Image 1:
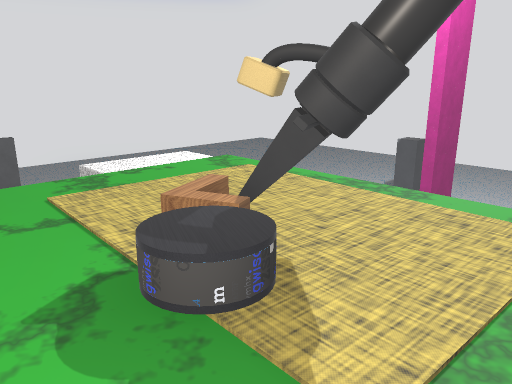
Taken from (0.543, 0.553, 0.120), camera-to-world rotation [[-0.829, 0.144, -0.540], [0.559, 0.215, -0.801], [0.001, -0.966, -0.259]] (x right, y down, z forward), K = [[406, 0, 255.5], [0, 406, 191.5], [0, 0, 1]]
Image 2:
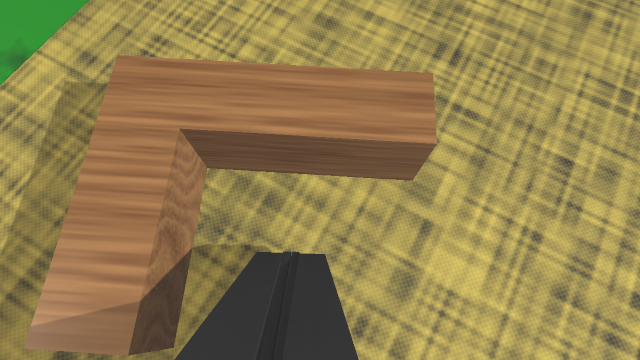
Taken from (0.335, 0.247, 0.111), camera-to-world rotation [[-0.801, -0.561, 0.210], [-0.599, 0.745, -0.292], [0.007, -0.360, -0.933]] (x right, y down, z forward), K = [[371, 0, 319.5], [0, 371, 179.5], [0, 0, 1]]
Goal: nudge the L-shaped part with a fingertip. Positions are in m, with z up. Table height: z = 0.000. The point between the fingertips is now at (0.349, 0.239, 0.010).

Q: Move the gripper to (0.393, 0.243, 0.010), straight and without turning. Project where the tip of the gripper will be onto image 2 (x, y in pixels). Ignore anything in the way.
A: (165, 183)

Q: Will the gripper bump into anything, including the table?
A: Yes.
